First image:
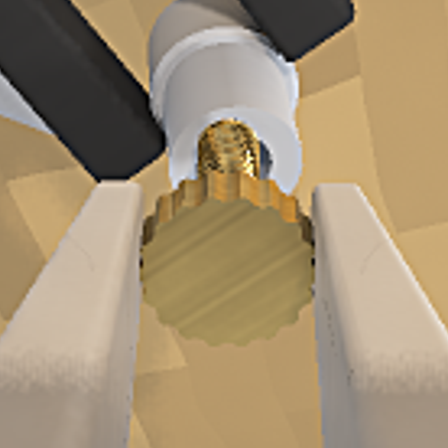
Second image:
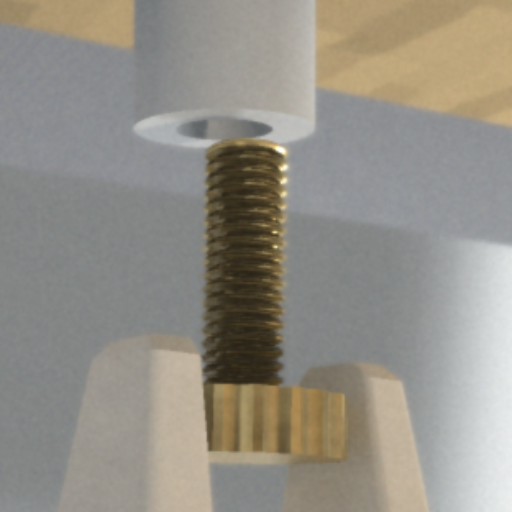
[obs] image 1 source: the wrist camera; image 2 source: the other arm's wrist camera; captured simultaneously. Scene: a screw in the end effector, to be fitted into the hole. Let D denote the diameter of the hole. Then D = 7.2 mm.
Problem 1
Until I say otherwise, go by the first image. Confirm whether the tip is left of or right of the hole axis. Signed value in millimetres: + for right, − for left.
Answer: -0.4
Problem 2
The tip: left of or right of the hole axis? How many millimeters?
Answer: Left, 0.4 mm
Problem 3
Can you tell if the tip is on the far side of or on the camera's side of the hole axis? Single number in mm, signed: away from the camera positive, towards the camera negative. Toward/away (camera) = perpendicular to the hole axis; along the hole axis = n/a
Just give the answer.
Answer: -3.9
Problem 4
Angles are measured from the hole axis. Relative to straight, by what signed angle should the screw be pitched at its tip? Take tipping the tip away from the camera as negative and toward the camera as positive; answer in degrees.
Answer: +5°
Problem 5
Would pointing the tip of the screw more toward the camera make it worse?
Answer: No
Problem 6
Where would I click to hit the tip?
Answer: [228, 145]
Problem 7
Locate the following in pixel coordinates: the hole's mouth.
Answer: [236, 165]
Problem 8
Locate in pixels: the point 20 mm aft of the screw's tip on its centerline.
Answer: [227, 263]
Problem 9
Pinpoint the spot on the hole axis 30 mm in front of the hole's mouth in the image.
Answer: [270, 379]
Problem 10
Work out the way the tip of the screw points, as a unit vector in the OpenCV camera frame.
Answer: [0.00, -0.51, 0.86]
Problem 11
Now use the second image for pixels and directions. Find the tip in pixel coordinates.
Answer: [246, 150]
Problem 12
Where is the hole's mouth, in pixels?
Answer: [224, 130]
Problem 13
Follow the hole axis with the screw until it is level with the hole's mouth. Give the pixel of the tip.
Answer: [246, 118]
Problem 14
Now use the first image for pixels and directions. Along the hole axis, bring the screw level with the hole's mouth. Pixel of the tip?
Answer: [226, 132]
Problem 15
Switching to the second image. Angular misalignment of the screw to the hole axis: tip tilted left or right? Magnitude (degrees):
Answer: Right, 1°
